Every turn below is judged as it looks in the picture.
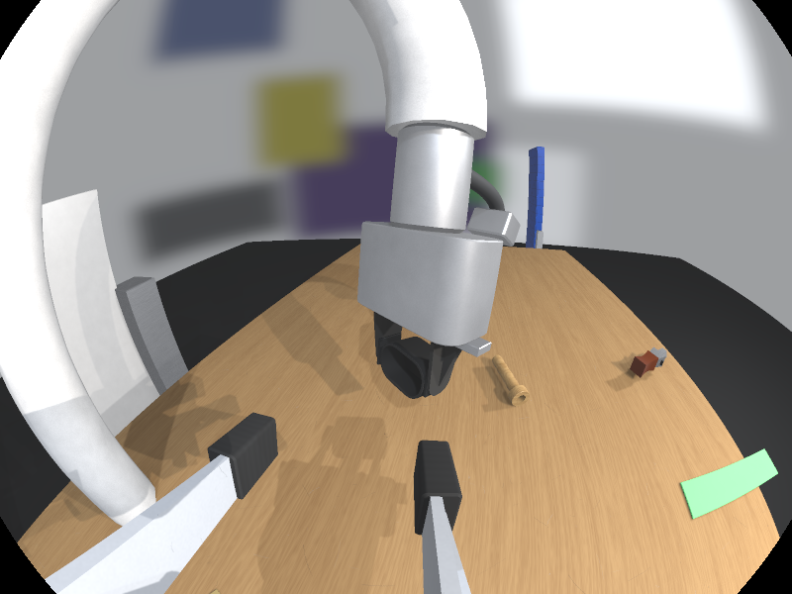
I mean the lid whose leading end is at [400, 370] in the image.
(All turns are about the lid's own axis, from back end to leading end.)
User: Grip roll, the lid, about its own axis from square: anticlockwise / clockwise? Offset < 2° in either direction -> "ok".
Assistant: Clockwise
